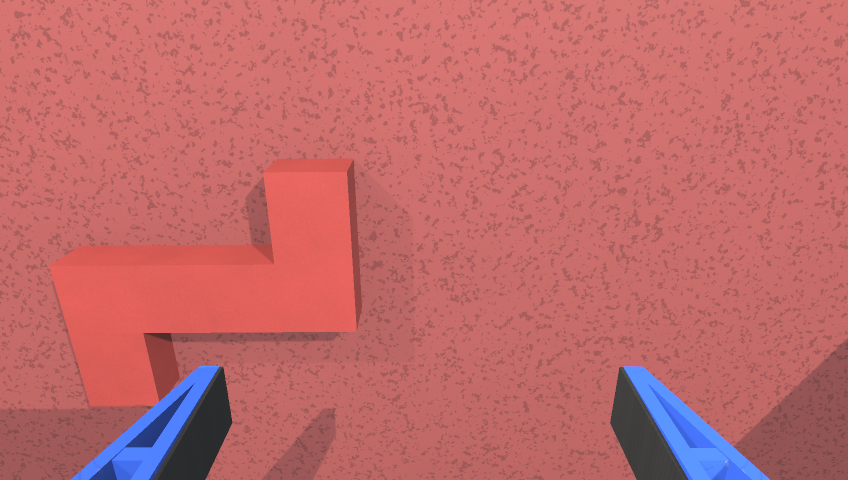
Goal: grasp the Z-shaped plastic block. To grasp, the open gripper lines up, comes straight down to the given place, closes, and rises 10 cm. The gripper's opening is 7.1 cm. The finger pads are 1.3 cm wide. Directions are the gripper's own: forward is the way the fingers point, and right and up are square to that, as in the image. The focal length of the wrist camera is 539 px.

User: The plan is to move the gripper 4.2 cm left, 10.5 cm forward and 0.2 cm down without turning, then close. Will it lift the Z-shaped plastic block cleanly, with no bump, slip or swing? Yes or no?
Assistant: Yes
